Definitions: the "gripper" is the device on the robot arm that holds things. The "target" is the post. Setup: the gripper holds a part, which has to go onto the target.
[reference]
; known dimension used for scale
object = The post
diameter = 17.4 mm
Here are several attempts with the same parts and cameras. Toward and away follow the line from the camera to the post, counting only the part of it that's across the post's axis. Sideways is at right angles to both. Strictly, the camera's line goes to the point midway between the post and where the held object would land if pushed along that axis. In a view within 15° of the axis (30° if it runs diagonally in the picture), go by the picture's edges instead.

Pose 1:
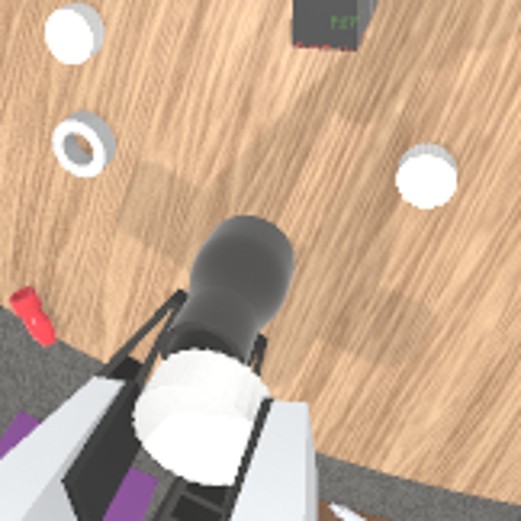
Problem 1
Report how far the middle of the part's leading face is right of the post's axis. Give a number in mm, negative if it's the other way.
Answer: 5.0
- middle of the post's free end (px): (201, 360)
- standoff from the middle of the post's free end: 9.2 mm

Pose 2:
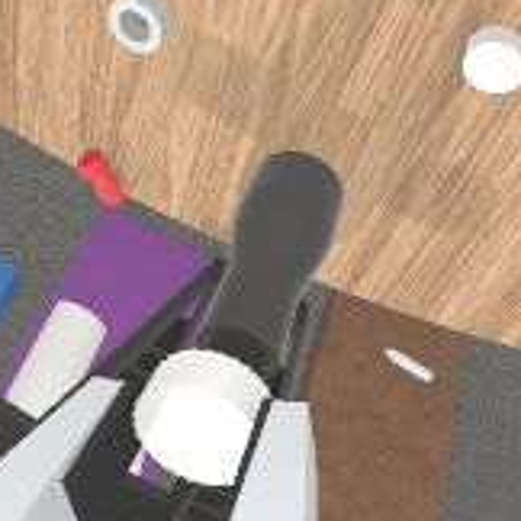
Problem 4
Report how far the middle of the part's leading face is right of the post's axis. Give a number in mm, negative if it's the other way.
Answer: -1.3
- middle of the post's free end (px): (237, 354)
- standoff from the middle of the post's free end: 11.5 mm

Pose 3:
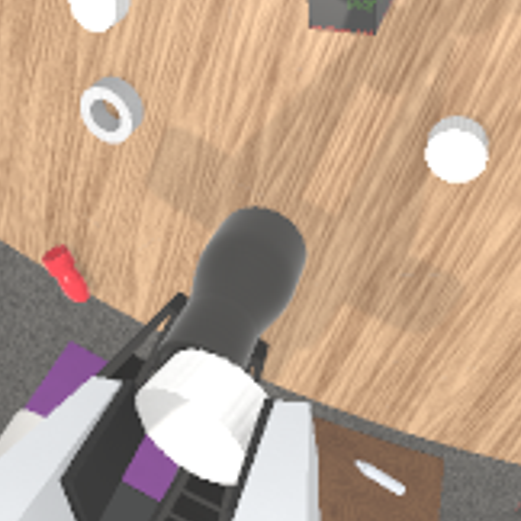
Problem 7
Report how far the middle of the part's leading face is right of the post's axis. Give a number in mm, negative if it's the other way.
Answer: 6.8
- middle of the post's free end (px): (194, 375)
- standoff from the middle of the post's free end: 6.6 mm

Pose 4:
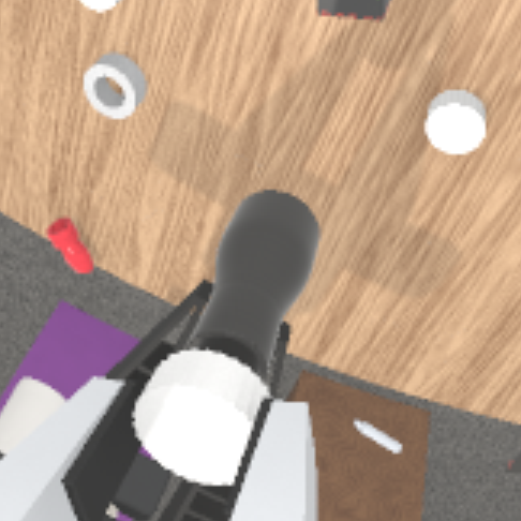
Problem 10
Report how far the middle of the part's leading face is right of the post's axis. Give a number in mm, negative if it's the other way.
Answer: 0.0
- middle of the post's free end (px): (226, 362)
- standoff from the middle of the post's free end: 15.8 mm

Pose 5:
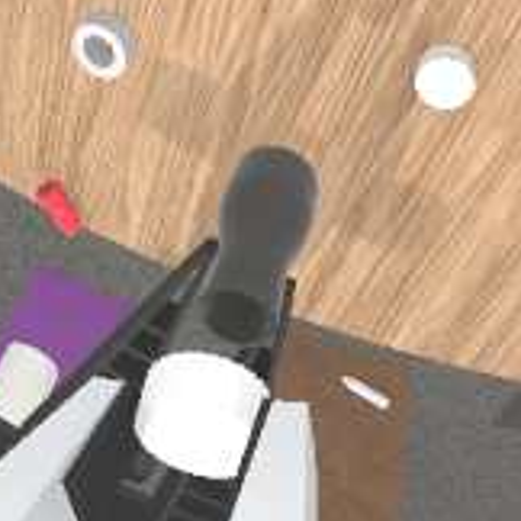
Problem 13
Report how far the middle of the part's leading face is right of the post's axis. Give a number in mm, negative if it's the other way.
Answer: -1.3
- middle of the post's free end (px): (236, 318)
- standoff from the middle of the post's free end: 22.0 mm
